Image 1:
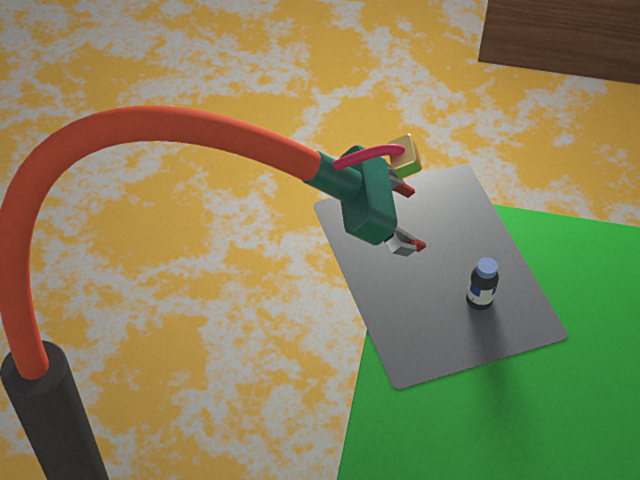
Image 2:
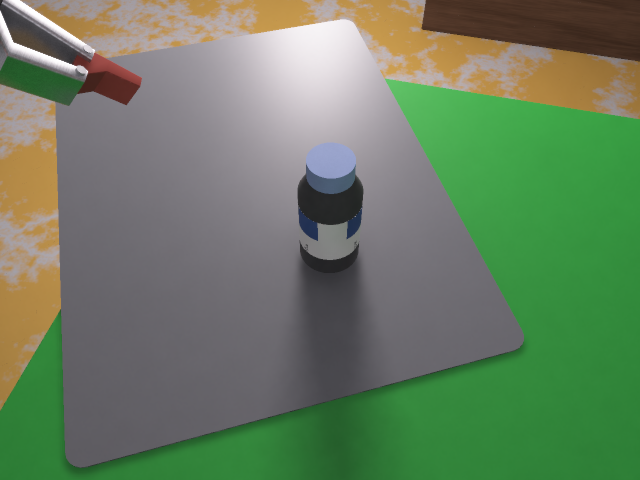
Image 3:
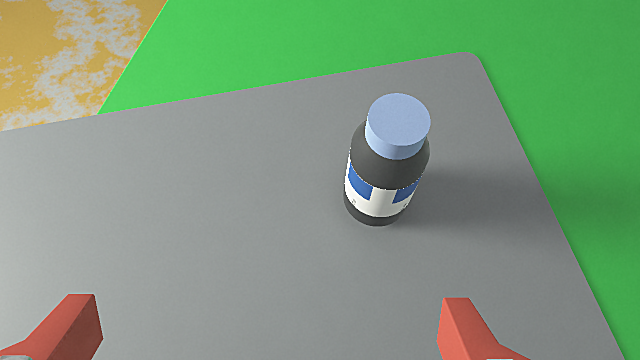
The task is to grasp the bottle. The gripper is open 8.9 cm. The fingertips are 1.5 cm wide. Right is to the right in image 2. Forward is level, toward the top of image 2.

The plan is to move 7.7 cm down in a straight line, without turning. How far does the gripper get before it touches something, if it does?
All the way
